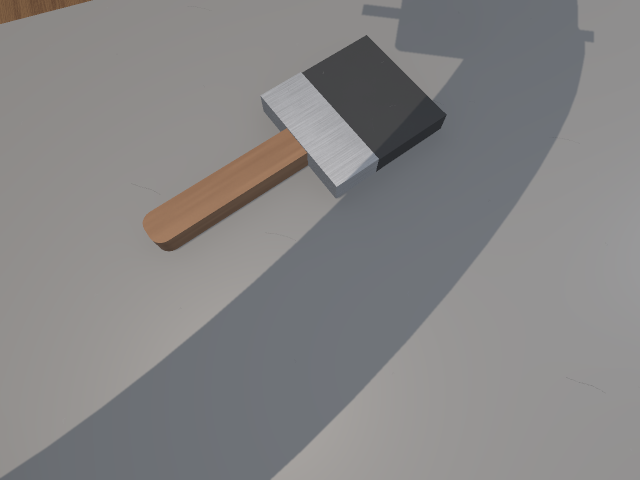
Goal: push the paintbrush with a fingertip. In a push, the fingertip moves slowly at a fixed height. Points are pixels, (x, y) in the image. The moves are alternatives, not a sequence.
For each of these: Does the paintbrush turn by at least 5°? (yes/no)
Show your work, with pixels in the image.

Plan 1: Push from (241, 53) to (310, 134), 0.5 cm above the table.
Center of mass: (315, 135)
Looking along the push, its line passes 0.1 cm right of the center of mass.
That leaves almost no lever to turn it.
Answer: no

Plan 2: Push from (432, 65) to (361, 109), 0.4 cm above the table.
Center of mass: (315, 135)
The line of the push goes through the center of mass.
That leaves almost no lever to turn it.
Answer: no

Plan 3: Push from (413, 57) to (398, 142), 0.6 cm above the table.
Center of mass: (315, 135)
Looking along the push, its line passes 4.3 cm left of the center of mass.
Pushing on the left turns it clockwise.
Answer: yes
